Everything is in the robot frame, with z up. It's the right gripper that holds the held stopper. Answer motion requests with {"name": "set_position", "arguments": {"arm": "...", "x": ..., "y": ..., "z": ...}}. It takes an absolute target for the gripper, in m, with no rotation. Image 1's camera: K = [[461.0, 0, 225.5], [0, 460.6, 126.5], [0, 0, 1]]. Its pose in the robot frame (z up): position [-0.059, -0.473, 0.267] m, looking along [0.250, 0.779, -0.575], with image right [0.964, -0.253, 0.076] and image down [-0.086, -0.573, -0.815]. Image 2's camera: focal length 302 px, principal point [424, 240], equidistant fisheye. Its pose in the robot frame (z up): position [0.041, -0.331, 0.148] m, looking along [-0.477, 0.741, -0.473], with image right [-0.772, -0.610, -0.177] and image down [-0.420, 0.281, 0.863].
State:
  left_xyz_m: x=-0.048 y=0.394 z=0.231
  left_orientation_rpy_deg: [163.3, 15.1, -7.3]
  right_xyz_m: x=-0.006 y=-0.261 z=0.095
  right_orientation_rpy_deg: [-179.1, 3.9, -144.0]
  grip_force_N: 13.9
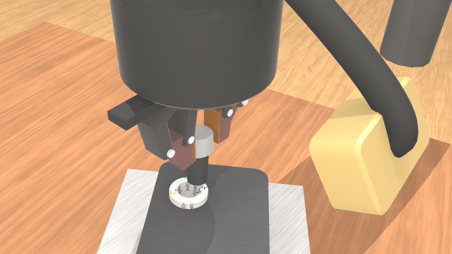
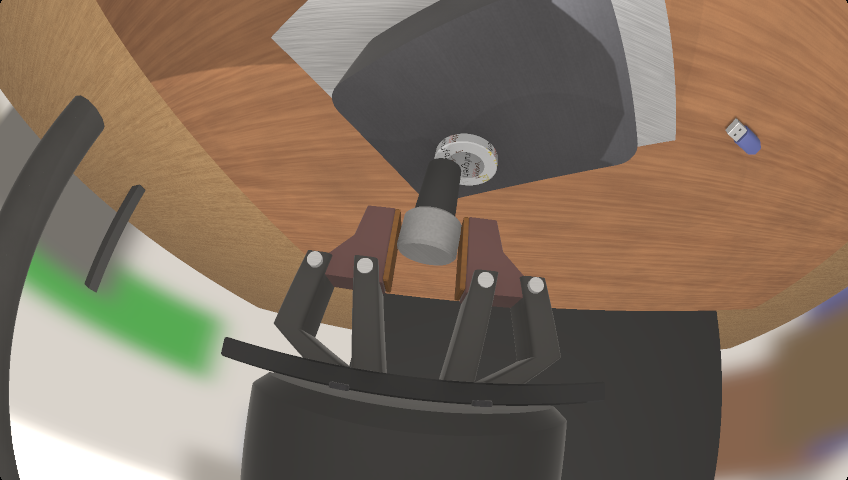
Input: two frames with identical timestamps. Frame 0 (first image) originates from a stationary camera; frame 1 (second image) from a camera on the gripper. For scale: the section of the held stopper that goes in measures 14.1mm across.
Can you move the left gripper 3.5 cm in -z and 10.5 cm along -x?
{"name": "set_position", "arguments": {"arm": "left", "x": -0.153, "y": 0.394, "z": 0.196}}
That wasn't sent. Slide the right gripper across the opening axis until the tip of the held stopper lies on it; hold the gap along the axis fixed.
{"name": "set_position", "arguments": {"arm": "right", "x": -0.012, "y": -0.265, "z": 0.095}}
